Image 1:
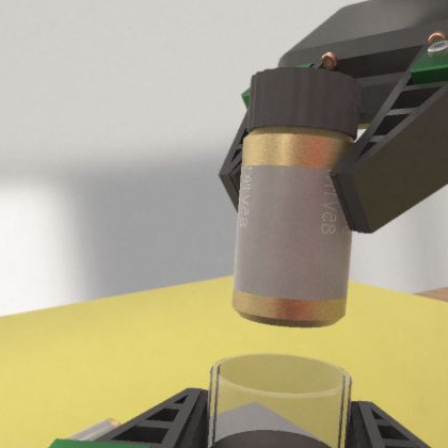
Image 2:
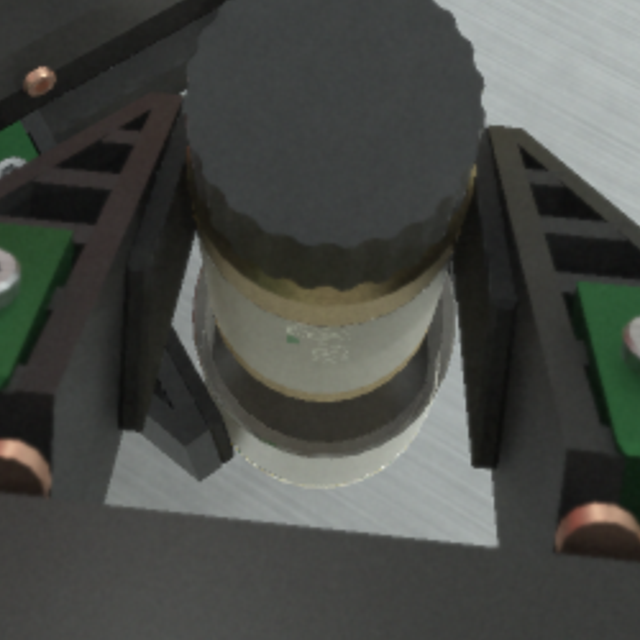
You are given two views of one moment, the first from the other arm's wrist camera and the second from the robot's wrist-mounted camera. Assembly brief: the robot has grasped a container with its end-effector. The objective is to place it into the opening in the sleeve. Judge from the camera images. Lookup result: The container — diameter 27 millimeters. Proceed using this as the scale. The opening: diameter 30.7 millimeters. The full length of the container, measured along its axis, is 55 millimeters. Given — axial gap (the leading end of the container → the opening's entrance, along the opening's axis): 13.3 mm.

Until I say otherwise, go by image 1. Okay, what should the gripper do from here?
It's lined up and straight, so guide it straight in.
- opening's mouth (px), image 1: (281, 371)
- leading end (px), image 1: (287, 316)
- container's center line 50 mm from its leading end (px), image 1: (304, 104)
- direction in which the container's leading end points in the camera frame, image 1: [-0.08, 1.00, 0.05]
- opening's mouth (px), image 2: (324, 308)
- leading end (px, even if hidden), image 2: (322, 281)
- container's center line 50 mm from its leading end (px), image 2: (333, 115)
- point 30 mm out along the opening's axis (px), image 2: (331, 234)
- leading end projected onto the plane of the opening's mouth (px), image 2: (320, 310)
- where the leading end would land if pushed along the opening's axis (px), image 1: (284, 371)
